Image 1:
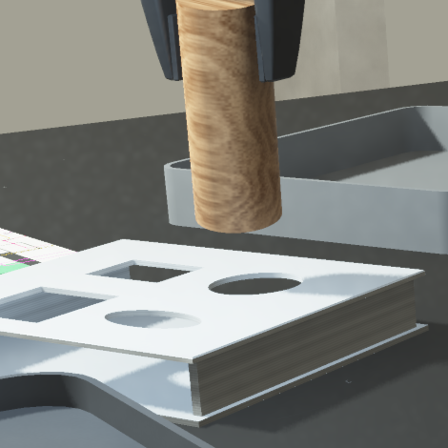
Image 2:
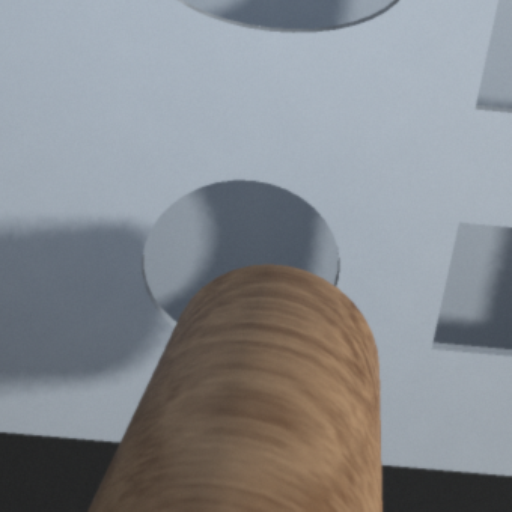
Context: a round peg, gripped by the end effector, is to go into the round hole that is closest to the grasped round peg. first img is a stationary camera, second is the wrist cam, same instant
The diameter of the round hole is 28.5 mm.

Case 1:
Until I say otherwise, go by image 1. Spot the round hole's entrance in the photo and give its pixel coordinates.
x=255, y=283
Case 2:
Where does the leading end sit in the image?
x=238, y=214
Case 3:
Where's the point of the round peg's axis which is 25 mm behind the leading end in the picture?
x=232, y=136
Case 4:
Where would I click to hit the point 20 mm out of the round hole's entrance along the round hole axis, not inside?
x=250, y=217
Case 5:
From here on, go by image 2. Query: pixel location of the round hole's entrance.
x=240, y=268
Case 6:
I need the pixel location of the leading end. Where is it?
x=273, y=363
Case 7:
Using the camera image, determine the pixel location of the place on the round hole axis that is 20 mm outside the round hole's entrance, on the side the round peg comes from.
x=240, y=359
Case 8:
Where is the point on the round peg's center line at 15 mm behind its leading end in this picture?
x=258, y=433
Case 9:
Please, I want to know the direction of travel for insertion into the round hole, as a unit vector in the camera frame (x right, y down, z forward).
[0.00, -0.34, 0.94]
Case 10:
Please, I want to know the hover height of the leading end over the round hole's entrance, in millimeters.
20.7
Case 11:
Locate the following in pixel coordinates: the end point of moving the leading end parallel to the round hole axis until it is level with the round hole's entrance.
x=268, y=269
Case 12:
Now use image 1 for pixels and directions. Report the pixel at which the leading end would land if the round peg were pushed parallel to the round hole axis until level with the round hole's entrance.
x=244, y=282
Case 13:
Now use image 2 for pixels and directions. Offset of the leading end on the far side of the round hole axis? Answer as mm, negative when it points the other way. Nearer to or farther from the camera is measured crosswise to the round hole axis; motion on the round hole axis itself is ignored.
+0.3
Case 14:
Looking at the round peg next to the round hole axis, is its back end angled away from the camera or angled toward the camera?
toward
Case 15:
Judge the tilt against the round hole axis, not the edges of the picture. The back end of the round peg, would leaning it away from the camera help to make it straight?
Yes
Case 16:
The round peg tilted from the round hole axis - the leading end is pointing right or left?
right
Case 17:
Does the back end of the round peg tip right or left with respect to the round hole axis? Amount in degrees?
8° left
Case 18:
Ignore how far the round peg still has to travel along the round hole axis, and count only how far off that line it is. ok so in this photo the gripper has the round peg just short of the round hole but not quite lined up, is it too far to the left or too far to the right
too far to the right
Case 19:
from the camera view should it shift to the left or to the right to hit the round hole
to the left
